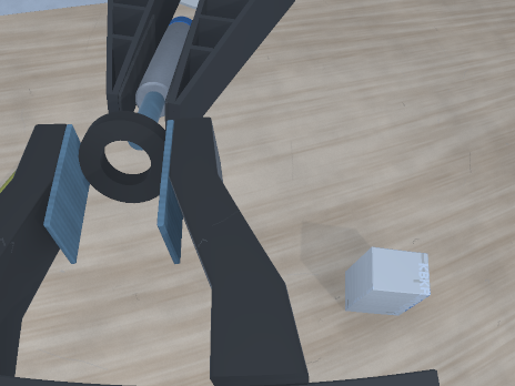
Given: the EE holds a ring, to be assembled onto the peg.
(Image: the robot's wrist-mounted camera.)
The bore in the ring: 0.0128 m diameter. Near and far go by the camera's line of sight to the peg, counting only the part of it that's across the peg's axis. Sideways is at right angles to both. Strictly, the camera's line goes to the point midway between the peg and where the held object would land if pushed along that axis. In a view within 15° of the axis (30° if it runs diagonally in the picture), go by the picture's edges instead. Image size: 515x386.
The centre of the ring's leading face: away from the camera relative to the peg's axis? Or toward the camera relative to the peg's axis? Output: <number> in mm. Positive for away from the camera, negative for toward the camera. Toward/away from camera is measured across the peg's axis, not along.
+2.9

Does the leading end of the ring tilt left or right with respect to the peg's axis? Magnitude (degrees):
0 degrees

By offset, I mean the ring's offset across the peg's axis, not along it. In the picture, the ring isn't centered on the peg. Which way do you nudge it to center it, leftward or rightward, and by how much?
Rightward, 1.1 mm

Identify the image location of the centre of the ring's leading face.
[129, 152]

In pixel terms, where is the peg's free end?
[139, 140]

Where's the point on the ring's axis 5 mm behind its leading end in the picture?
[125, 163]

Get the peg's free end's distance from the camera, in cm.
15.1 cm

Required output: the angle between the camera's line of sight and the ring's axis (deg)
34 degrees

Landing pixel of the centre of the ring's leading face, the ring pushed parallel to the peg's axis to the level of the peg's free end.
[131, 147]

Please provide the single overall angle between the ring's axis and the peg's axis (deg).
0 degrees
